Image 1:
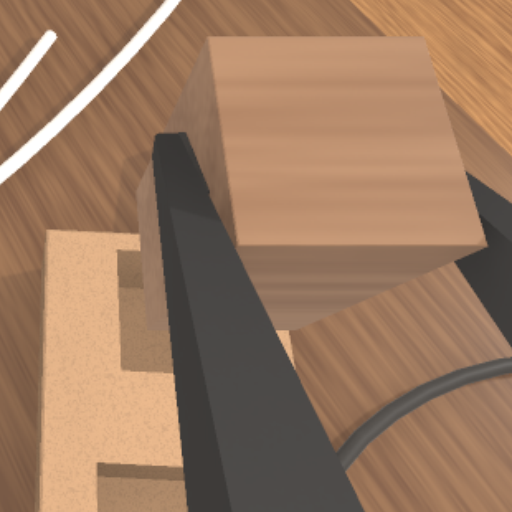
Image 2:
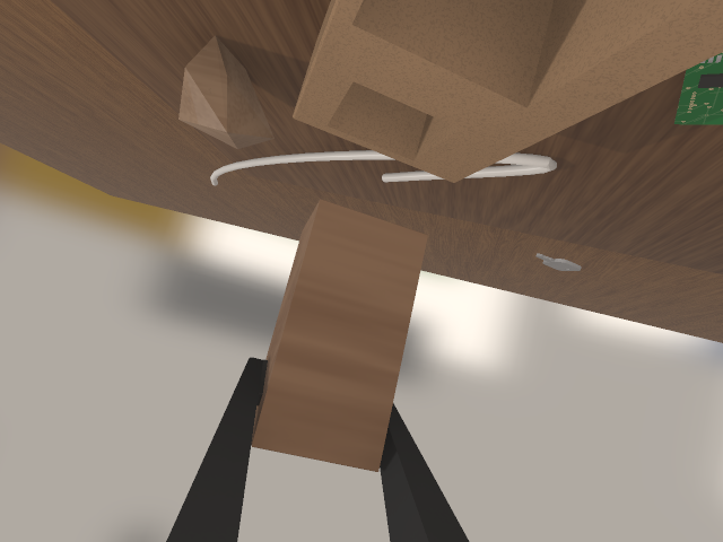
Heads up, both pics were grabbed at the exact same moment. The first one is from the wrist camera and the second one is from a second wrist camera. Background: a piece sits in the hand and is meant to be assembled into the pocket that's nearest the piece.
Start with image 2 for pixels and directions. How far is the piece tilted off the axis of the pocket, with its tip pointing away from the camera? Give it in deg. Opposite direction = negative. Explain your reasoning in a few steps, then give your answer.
If it were straight, the piece would be seen about 78° from end-on
It's seen about 71° from end-on
Its rear end leans 78 - 71 = 7° nearer to the camera, so its tip points further from the camera
So: 7
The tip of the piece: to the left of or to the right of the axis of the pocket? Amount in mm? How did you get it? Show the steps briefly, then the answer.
Tip at (359, 232), pocket at (388, 127)
Gap along the axis ≈ 42.9 mm
Pushed straight in, it lands at (389, 128)
Its miss has a component of 2.2 px to the right
Scale that way ≈ 2.58 px/mm
Offset = 2.2 / 2.58 = 0.9 mm
So: Right, 0.9 mm
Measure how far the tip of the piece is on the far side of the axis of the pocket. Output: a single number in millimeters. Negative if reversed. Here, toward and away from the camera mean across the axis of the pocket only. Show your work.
Image 2: tip at (359, 232), pocket at (388, 127)
Image 1: tip at (211, 258), pocket at (181, 310)
Let g be the gap along the axis, d the offset away from image 2's camera, and s the offset to the right in image 2
s ≈ 0.8 mm
In image 2 it looks 39.1 mm out along the axis: 0.9 g + 0.43 d = 39.1
In image 1 it looks -1.2 mm across the axis (right is positive): -0.77 d - 0.64 s = -1.2
Solving: g = 43.0 mm, d = 0.9 mm
So: 0.9
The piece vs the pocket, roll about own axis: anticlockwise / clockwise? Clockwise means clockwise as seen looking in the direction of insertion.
Anticlockwise
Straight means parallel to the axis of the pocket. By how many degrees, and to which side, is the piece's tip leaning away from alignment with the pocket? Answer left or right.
2 degrees, left
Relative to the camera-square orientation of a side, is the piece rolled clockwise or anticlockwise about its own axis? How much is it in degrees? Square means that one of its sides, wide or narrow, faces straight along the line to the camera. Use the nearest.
Clockwise, 12°
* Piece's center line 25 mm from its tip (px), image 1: (239, 230)
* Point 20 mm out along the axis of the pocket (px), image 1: (195, 289)
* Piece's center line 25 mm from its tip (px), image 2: (344, 295)
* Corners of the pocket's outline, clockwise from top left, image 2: (353, 81), (460, 128), (414, 161), (326, 125)
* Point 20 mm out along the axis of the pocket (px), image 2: (374, 174)
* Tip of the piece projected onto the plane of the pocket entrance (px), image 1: (177, 308)
